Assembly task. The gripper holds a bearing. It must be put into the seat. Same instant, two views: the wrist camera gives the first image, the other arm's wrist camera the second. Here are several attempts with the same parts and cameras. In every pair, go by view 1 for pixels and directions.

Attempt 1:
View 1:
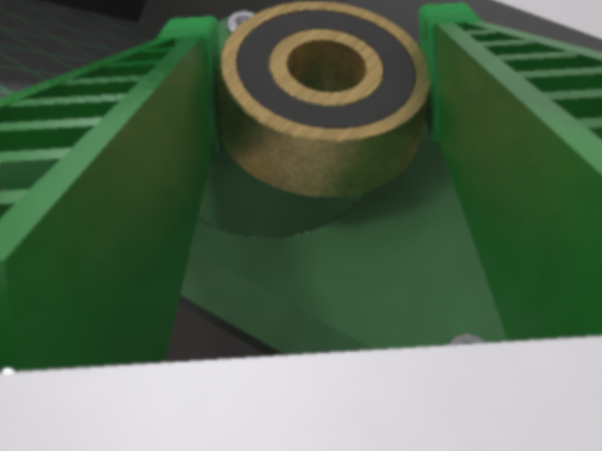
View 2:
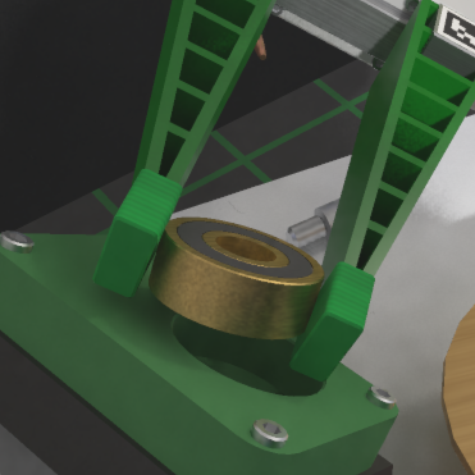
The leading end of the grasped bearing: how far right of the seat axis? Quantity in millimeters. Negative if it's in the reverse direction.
7.9

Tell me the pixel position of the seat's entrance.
(271, 157)

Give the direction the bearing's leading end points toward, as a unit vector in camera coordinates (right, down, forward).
[-0.11, 0.77, 0.62]

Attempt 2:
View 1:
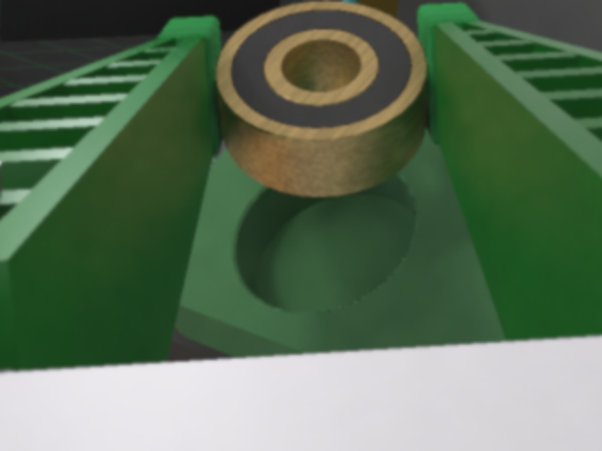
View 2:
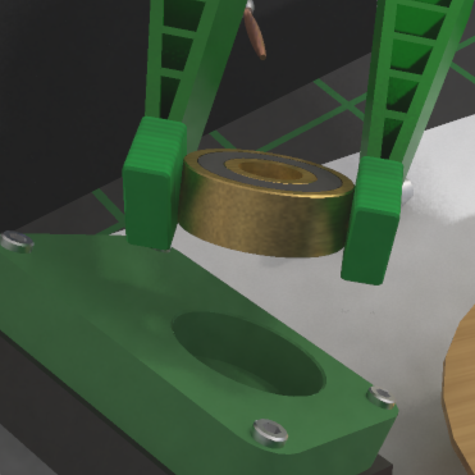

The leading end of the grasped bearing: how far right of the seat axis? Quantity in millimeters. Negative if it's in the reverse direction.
7.7

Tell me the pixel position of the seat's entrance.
(323, 228)

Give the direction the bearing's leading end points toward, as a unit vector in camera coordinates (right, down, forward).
[0.03, 0.77, 0.63]

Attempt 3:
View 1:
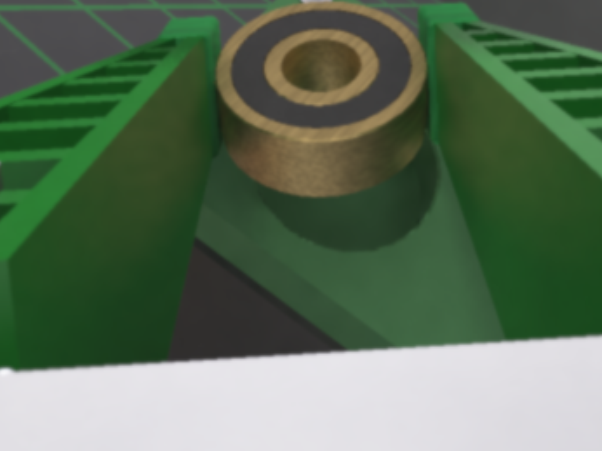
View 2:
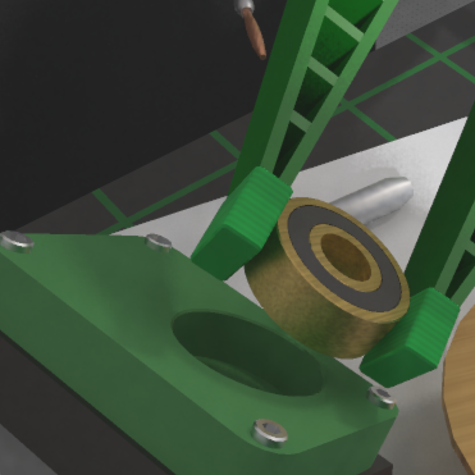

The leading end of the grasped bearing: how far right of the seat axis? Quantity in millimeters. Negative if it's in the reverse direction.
-6.0

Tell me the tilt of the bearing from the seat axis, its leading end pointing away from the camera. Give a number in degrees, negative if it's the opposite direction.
-12

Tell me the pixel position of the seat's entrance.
(346, 160)

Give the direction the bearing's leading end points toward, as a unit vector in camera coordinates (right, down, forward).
[0.03, 0.77, 0.63]
